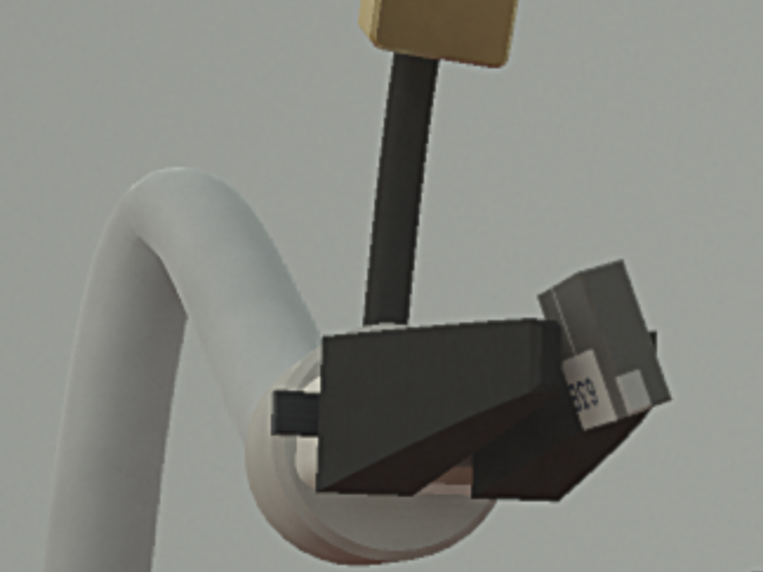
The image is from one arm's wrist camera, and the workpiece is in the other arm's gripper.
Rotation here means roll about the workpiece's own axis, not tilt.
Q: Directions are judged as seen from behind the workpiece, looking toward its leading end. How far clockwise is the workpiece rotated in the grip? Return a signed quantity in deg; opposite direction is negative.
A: 22
